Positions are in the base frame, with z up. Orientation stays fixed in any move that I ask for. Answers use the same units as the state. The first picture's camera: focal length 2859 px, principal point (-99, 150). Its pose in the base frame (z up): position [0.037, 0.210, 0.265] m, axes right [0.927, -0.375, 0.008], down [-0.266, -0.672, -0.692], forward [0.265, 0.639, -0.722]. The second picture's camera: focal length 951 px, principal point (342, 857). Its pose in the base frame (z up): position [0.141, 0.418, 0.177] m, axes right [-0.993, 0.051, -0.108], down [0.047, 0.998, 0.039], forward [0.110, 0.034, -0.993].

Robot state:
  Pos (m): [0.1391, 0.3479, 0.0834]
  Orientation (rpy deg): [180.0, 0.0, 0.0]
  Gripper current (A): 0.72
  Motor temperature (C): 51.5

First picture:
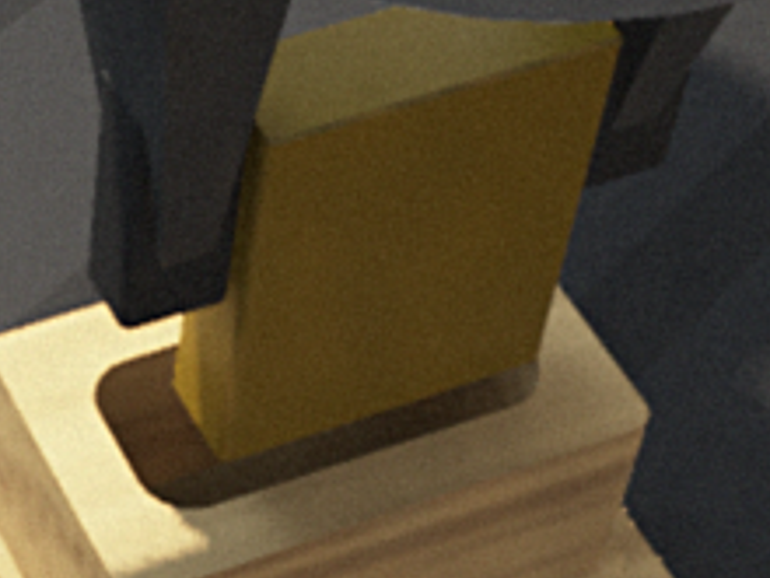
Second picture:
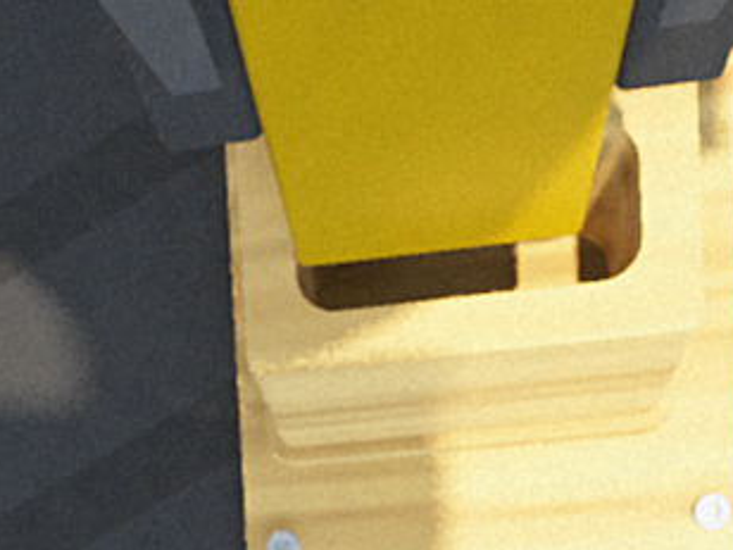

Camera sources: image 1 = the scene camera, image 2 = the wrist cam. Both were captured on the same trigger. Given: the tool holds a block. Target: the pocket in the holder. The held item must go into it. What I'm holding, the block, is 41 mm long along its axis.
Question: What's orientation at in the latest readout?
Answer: [180.0, 0.0, 0.0]
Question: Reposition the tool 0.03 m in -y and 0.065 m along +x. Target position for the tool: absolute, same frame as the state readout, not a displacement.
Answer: [0.2041, 0.3179, 0.0834]
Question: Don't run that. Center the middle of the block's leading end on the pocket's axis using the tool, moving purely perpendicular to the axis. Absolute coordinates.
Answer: [0.1358, 0.3489, 0.0834]
